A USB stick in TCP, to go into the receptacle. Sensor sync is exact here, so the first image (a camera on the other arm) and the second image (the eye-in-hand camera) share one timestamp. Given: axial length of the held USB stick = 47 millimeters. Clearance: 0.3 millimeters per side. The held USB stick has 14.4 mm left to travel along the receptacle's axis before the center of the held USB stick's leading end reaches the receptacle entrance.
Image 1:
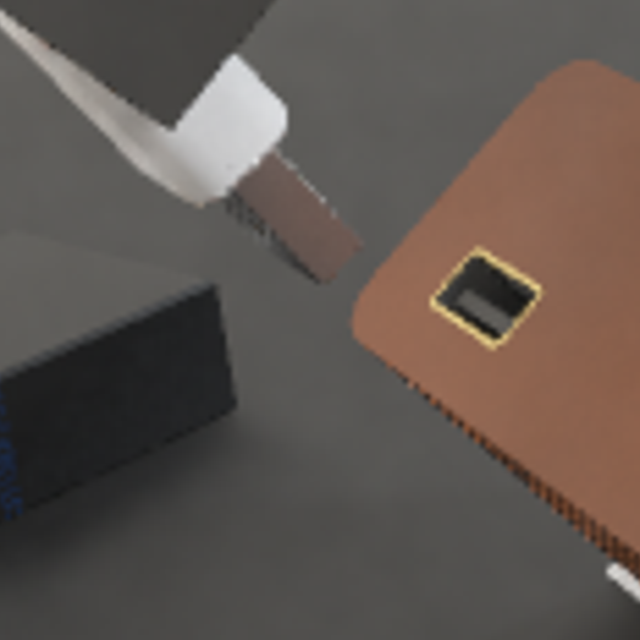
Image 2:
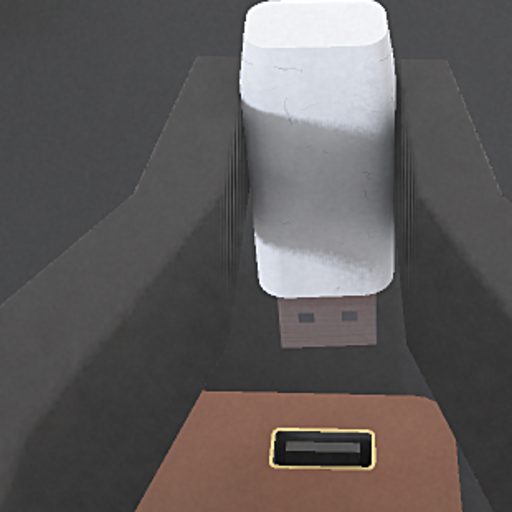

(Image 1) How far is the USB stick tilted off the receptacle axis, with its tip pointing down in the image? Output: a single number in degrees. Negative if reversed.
+5
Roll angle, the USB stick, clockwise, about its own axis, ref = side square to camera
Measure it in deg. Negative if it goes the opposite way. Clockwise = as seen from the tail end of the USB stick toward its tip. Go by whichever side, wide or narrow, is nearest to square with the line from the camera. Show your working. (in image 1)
Across its tip, its midline runs from (291, 267) to (332, 224)
Square to the camera, that would run from (289, 266) to (334, 225)
So it's rolled about 7° counterclockwise
So: -7
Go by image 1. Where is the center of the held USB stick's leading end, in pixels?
(312, 245)
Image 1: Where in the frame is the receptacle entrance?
(486, 297)
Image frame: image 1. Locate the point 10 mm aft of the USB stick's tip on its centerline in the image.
(232, 160)
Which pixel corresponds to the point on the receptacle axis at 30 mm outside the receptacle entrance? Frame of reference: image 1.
(224, 62)
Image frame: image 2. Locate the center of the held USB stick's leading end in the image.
(329, 332)
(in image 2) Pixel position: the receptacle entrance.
(323, 448)
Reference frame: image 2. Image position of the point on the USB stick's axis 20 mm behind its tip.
(324, 218)
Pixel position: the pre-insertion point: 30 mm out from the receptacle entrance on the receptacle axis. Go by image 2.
(329, 272)
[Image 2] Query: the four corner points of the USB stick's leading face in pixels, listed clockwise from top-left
(282, 320), (375, 316), (377, 345), (281, 349)
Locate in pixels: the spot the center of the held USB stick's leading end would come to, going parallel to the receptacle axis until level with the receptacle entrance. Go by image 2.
(326, 410)
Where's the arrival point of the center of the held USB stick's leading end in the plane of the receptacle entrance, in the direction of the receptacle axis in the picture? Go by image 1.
(436, 354)
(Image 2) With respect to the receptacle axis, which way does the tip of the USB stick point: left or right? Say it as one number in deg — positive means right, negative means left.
+3
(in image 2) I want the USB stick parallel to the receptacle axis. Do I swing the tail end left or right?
right
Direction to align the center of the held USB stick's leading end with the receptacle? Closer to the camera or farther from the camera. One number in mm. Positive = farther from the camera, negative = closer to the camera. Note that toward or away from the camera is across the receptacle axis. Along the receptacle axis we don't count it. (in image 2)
-5.8
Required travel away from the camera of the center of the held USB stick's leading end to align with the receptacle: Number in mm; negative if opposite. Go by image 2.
-5.8
